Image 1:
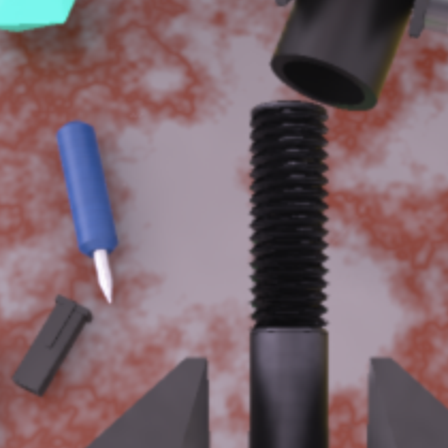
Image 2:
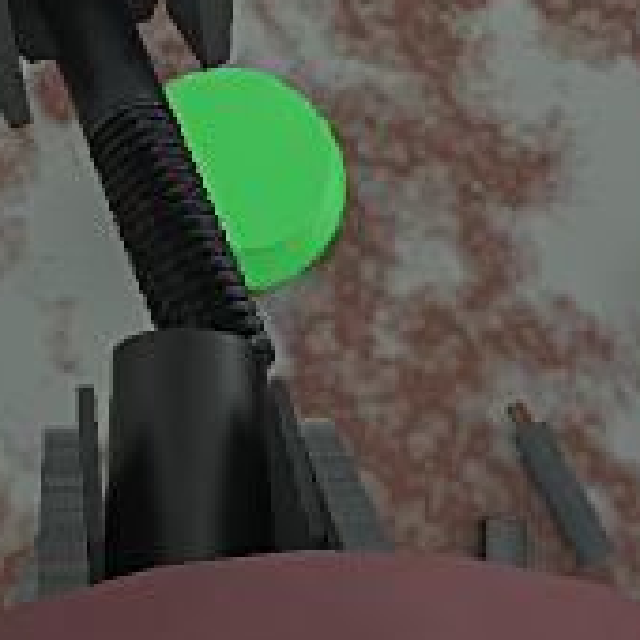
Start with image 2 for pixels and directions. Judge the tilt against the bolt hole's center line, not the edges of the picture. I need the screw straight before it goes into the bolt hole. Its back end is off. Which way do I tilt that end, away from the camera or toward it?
Toward the camera.
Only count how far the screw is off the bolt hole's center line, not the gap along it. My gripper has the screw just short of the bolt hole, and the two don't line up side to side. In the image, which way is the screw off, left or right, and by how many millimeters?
Right, 3 mm
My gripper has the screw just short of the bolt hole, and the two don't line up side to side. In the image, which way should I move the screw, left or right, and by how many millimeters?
Left, 3 mm
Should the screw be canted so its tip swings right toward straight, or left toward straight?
Left
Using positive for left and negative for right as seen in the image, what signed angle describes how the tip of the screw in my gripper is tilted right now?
-21°
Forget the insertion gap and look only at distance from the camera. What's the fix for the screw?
Move it toward the camera.
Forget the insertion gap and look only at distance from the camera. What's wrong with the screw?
Too far from the camera.
